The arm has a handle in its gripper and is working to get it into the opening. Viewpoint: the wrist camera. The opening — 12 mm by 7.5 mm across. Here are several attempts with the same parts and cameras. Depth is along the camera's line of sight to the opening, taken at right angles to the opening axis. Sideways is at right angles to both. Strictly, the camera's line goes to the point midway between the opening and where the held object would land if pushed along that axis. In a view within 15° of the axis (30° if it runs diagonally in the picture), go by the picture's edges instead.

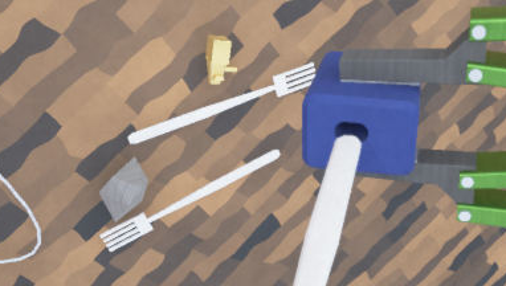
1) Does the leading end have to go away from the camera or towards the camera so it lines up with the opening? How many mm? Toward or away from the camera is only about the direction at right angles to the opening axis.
0.0 mm
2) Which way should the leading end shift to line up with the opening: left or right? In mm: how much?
0.0 mm

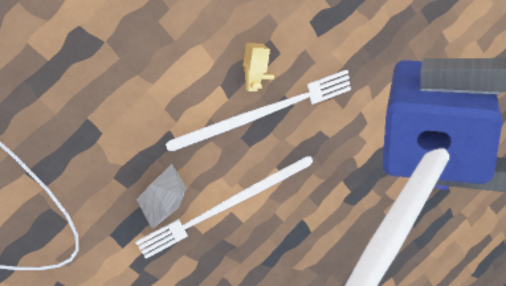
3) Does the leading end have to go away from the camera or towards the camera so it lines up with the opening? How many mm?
Away, 0.5 mm
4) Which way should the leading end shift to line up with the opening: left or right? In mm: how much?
Left, 1.6 mm

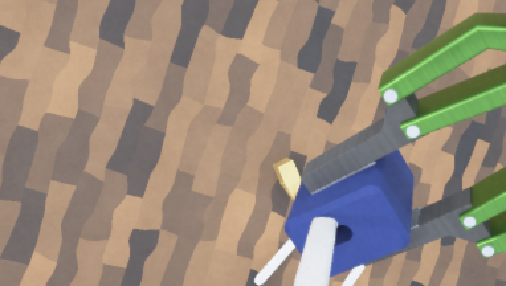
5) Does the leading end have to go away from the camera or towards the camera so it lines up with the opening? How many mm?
Away, 5.5 mm
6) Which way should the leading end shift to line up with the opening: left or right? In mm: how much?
Right, 5.6 mm

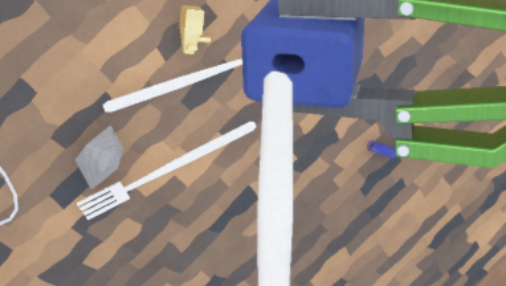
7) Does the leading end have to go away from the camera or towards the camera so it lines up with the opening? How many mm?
Away, 6.9 mm

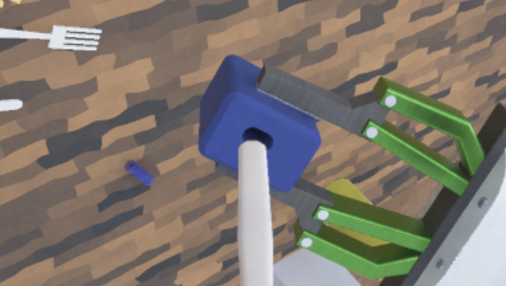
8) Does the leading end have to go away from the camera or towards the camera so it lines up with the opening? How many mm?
Away, 7.9 mm
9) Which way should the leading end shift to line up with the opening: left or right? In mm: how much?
Right, 2.3 mm

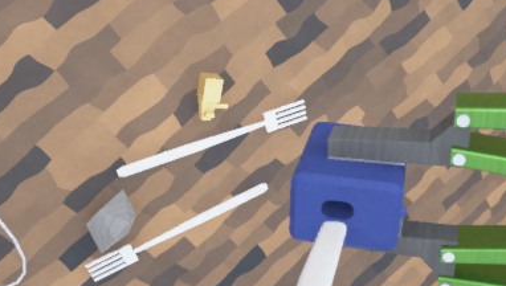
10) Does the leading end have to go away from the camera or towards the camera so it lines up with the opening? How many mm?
Towards, 4.3 mm

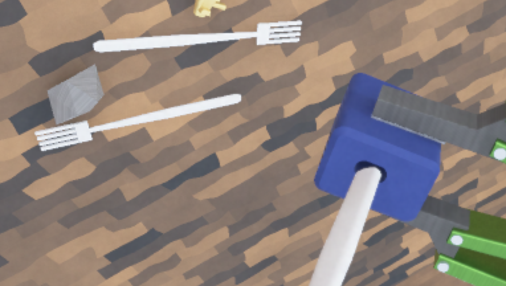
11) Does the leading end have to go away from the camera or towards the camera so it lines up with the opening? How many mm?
Away, 3.1 mm

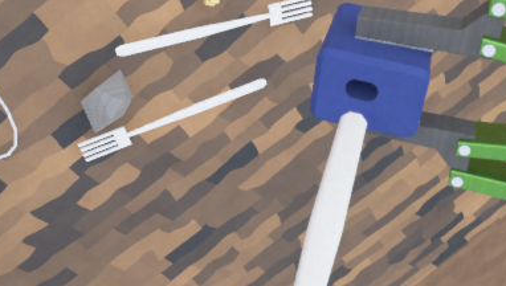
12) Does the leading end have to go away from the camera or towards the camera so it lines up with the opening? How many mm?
Towards, 0.4 mm
